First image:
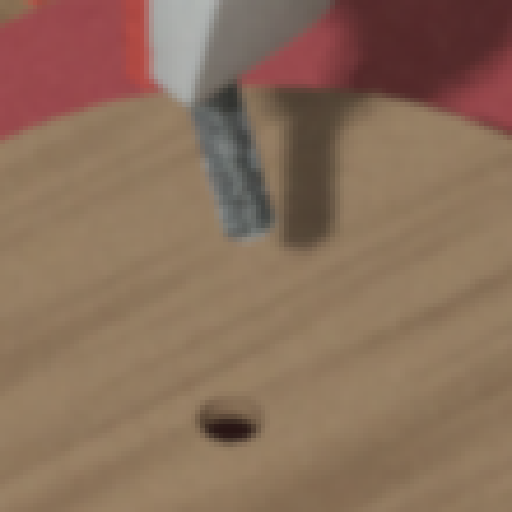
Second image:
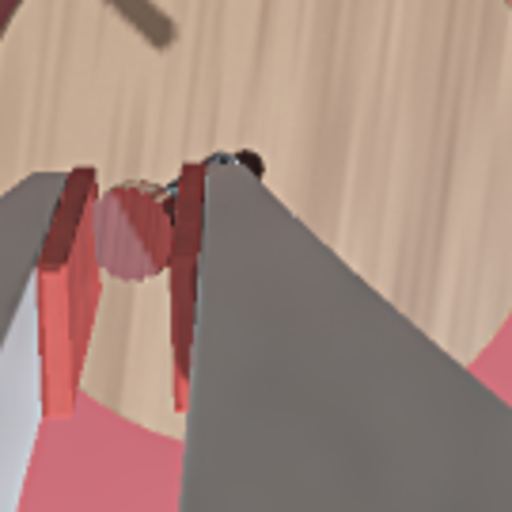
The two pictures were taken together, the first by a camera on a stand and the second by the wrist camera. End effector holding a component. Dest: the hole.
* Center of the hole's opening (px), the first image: (231, 418)
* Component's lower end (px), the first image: (249, 227)
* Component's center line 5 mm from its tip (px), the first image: (229, 149)
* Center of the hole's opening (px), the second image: (245, 169)
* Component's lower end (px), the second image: (223, 167)
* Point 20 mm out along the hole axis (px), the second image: (245, 228)
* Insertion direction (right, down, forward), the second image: [-0.04, -0.05, 1.00]
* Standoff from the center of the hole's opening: 11.5 mm
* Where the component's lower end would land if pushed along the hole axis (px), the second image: (224, 137)
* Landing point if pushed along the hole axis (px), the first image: (248, 372)
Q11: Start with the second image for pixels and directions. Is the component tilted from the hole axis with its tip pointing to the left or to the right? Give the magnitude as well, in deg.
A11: Right, 19°
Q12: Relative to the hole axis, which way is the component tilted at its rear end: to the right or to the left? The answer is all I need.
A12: Left
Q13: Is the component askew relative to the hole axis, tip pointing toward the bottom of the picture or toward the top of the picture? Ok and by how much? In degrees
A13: Up, 1°
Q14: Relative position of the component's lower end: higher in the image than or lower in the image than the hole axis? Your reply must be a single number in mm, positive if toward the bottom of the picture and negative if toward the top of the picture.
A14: -2.9
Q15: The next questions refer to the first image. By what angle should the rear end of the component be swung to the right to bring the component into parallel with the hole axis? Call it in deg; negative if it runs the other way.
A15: 13
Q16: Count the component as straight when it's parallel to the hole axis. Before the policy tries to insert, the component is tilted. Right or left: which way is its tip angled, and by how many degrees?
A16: Right, 13 degrees
